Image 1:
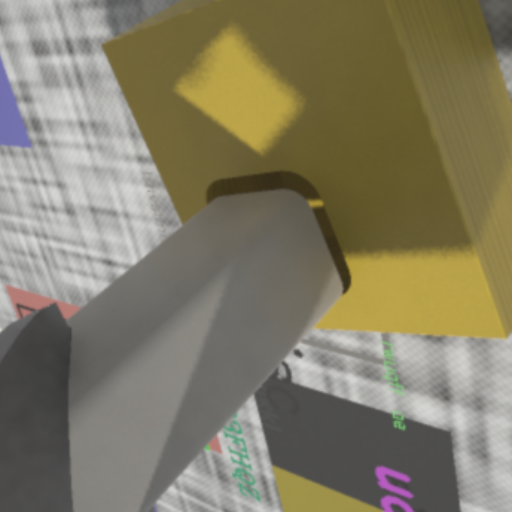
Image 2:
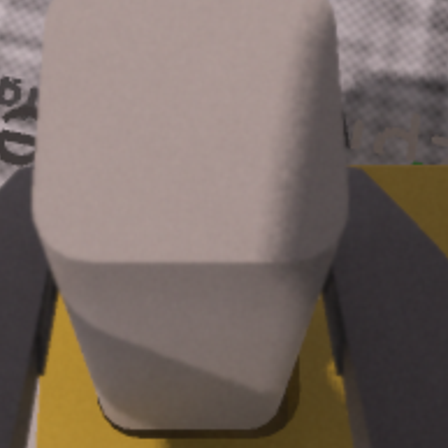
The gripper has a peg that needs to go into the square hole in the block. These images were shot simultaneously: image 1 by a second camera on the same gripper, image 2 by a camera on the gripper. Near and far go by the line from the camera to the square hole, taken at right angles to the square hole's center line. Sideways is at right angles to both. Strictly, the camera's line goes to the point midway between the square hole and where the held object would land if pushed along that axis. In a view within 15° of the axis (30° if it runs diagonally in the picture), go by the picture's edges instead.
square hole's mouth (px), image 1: (274, 237)
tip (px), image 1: (273, 248)
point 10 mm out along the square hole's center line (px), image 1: (250, 260)
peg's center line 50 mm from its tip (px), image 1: (128, 385)
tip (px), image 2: (190, 332)
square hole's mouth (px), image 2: (198, 330)
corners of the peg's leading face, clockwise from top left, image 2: (104, 243), (276, 243), (283, 429), (97, 429)
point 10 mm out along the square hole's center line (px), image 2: (198, 315)
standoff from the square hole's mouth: 2.7 mm
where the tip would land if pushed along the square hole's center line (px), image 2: (190, 336)
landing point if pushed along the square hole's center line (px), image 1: (280, 242)
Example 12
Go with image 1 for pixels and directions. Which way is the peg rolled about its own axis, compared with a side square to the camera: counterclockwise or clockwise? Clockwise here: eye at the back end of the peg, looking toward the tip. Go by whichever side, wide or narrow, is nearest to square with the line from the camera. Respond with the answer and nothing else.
clockwise
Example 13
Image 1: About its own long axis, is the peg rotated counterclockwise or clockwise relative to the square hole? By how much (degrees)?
0°
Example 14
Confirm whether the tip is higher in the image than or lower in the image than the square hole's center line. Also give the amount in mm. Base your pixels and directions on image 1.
lower, 1.5 mm
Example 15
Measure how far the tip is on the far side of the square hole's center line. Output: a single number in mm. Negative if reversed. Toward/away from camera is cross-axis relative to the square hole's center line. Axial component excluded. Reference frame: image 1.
-0.2
